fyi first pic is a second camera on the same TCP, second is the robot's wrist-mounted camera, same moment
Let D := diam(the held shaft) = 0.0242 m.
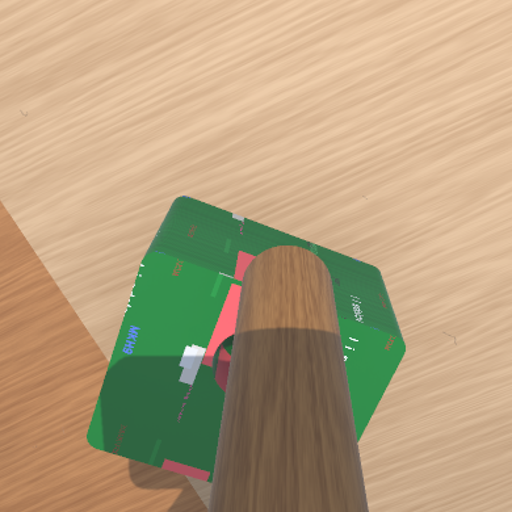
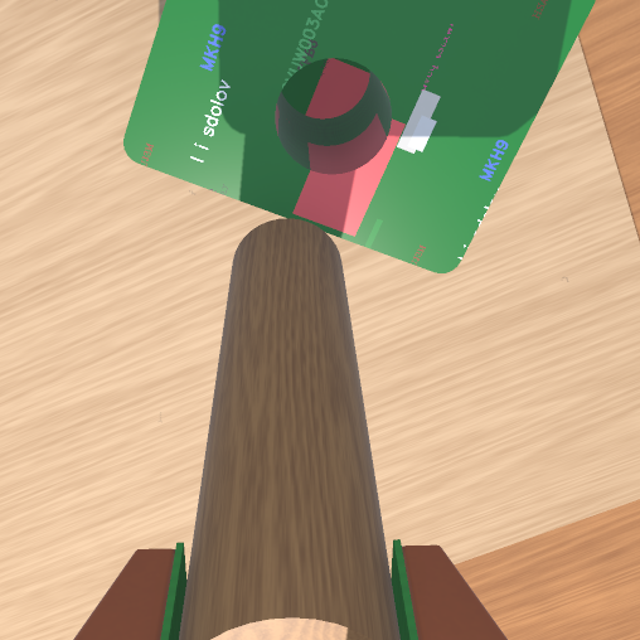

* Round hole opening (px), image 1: x=253, y=367
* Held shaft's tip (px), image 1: x=287, y=288
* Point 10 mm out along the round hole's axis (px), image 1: x=252, y=384
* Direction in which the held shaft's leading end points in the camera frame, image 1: [-0.03, -0.44, 0.90]
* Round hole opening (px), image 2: x=333, y=118
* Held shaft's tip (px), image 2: x=287, y=270
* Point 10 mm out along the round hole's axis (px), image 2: x=336, y=129
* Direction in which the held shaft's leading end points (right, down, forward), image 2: [-0.03, -0.44, 0.90]
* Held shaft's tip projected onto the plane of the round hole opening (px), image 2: x=287, y=250
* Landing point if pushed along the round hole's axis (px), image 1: x=286, y=272
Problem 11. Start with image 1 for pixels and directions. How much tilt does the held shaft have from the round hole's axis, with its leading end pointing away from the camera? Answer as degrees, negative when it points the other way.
0.0
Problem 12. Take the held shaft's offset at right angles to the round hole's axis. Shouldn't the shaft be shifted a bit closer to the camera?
No
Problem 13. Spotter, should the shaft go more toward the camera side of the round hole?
No
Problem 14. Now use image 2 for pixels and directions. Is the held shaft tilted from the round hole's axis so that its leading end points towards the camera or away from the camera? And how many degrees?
0.0 degrees
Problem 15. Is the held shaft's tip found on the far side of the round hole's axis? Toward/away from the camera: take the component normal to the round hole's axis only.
Yes
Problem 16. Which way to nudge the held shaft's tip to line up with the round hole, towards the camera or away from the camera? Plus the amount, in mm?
Towards, 30 mm
